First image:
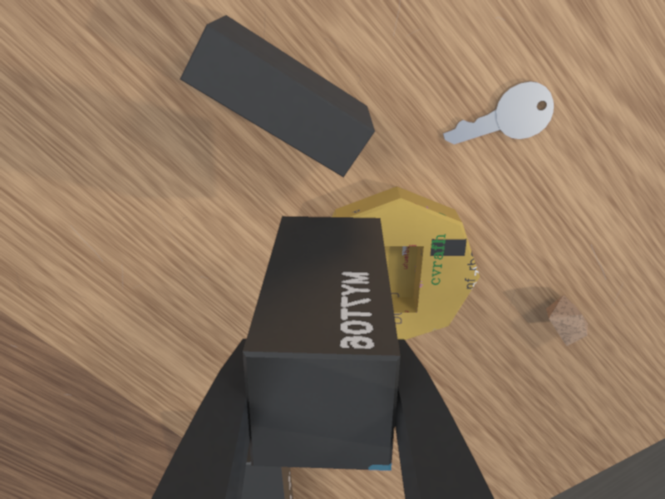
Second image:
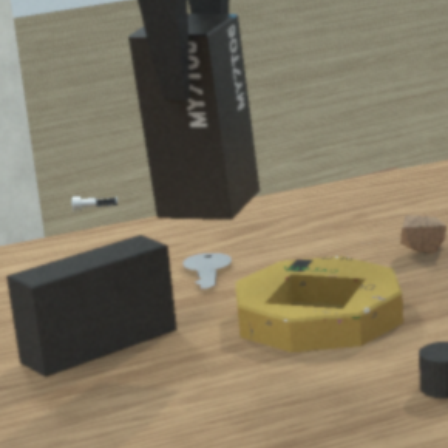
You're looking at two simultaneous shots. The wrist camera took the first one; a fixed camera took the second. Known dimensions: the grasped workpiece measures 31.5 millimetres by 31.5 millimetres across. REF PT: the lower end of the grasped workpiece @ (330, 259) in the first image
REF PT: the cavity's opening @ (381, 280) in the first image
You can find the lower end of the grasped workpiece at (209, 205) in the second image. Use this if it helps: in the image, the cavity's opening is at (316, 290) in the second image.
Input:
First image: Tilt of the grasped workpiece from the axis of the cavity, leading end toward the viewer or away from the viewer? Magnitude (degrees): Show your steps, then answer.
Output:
Leading end at (330, 259)
50 mm back along its center line: (324, 351)
If it were straight, that would be at (332, 356)
The difference has a component of 5.8 px toward the viewer
At about 3.21 px/mm, that's 5.8 / 3.21 = 1.8 mm
Its back end leans asin(1.8 / 50) = 2° that way, so its leading end points away from the viewer
So: 2 degrees away
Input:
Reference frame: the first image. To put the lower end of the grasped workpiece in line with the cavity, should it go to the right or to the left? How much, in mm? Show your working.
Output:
Leading end at (330, 259), cavity at (381, 280)
Gap along the axis ≈ 43.0 mm
Pushed straight in, it lands at (329, 208)
Its miss has a component of 43.5 px to the left
Scale that way ≈ 2.39 px/mm
Offset = 43.5 / 2.39 = 18.2 mm
So: 18.2 mm right
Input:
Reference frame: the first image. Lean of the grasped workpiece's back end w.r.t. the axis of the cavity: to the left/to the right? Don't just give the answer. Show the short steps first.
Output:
Leading end at (330, 259)
50 mm back along its center line: (324, 351)
If it were straight, that would be at (332, 356)
The difference has a component of 6.9 px to the left
At about 4.01 px/mm, that's 6.9 / 4.01 = 1.7 mm
Its back end leans asin(1.7 / 50) = 2° that way, so its leading end points to the right
So: Left
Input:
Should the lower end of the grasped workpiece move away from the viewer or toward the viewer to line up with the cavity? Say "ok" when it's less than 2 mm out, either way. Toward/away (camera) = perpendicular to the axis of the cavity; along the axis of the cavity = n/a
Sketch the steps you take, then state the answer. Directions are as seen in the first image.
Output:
The first image: leading end at (330, 259), cavity at (381, 280)
The second image: leading end at (209, 205), cavity at (316, 290)
Let g be the gap along the axis, d the offset away from the first image's camera, and s the offset to the right in the first image
s ≈ -18.2 mm
In the first image it looks -9.7 mm out along the axis: 0.53 g + 0.85 d + 0.06 s = -9.7
In the second image it looks 36.2 mm out along the axis: 0.93 g - 0.08 d + 0.36 s = 36.2
Solving: g = 42.8 mm, d = -36.8 mm
So: Away
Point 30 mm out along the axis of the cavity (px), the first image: (389, 321)
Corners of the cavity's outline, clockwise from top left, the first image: (343, 245), (423, 246), (417, 312), (342, 312)
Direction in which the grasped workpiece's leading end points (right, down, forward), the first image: [0.04, -0.42, 0.90]
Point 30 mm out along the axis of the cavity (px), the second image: (311, 222)
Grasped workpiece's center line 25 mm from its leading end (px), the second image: (201, 145)
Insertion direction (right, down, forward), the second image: [0.03, 0.91, 0.41]
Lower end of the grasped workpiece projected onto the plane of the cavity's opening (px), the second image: (219, 306)
